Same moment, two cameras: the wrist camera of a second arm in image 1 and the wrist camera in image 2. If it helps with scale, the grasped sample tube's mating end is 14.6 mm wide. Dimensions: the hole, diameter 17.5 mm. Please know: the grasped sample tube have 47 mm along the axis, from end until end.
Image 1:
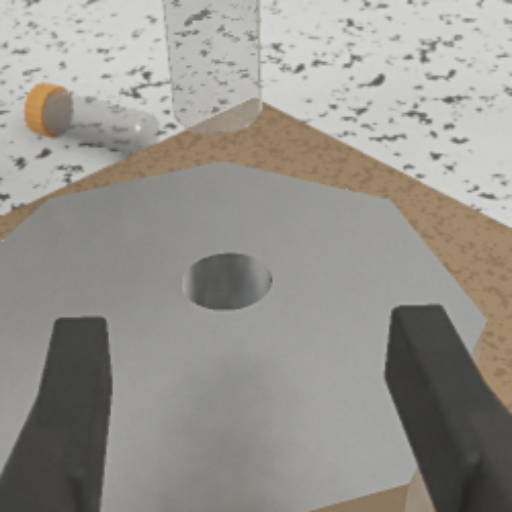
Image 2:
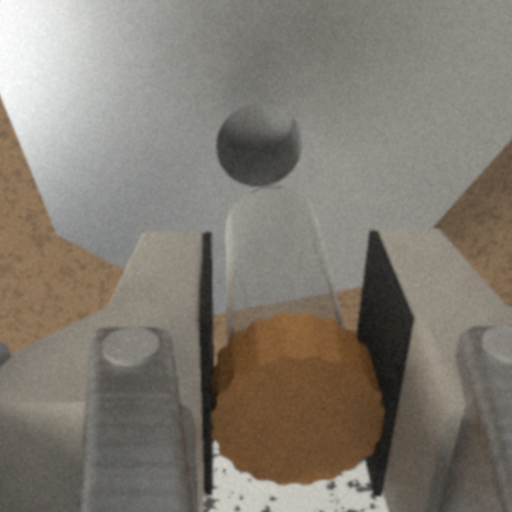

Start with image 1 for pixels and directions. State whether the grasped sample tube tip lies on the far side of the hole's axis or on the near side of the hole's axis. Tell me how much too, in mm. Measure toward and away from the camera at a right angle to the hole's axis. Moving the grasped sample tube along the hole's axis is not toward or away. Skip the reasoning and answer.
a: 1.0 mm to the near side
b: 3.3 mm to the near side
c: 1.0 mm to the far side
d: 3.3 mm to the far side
c

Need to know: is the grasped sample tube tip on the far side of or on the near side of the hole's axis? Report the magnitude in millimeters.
1.0 mm to the far side
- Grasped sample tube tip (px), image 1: [217, 114]
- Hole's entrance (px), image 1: [226, 280]
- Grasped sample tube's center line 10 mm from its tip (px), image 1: [214, 56]
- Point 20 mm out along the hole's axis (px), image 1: [221, 193]
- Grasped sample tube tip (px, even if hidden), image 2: [271, 226]
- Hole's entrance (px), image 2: [259, 146]
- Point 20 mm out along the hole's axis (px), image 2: [263, 185]
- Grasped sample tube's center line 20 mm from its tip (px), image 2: [279, 290]
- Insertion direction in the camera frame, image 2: [0.04, -0.57, 0.82]
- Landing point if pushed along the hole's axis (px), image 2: [261, 150]
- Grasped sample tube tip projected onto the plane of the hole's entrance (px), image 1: [227, 277]
